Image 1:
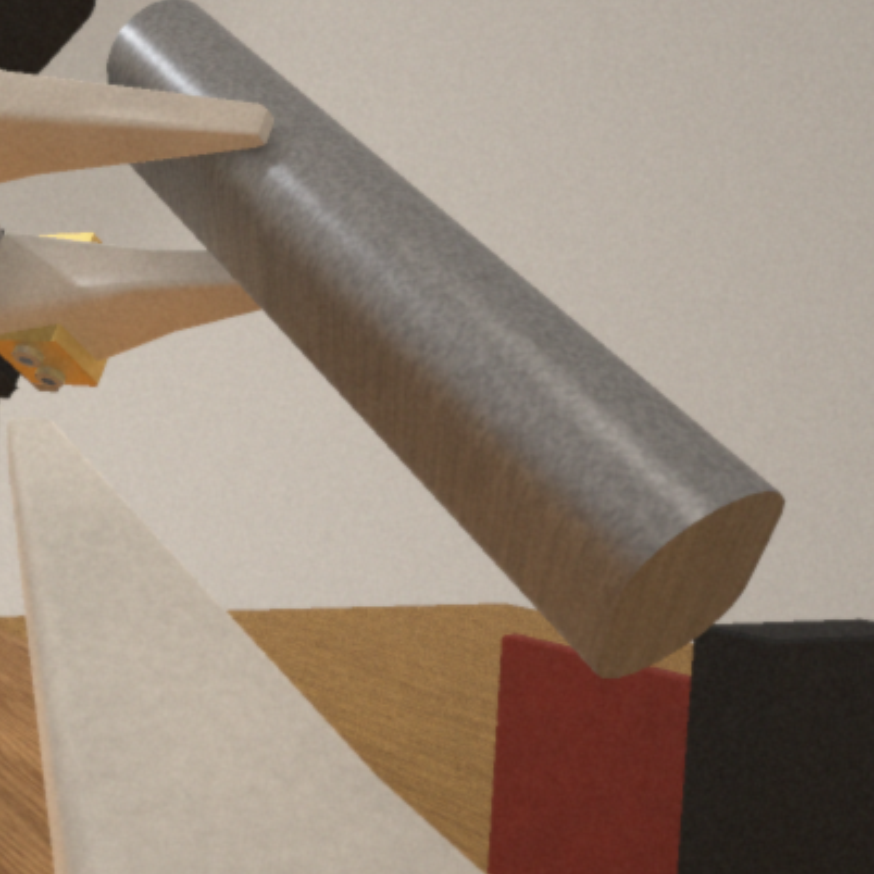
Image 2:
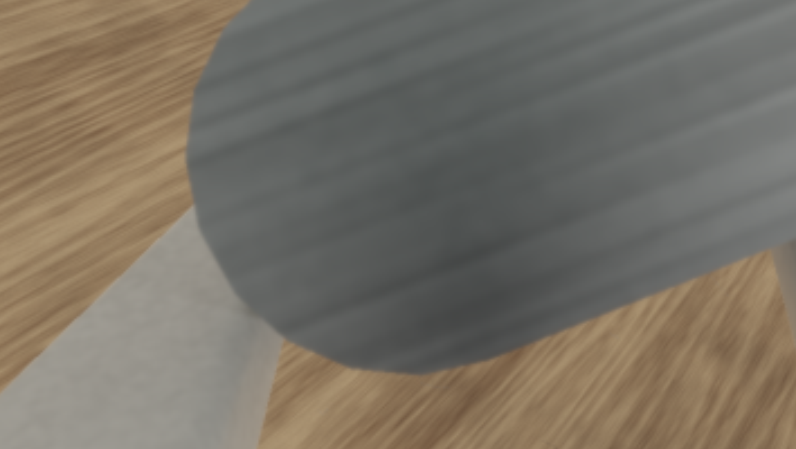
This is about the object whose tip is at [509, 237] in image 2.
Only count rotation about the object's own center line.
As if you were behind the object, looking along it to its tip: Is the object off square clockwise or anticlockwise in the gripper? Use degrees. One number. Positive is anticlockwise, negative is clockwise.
+19.6
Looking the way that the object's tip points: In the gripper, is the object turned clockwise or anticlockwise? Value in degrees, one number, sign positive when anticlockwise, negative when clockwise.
+19.6
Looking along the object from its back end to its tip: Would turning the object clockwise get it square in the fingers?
Yes
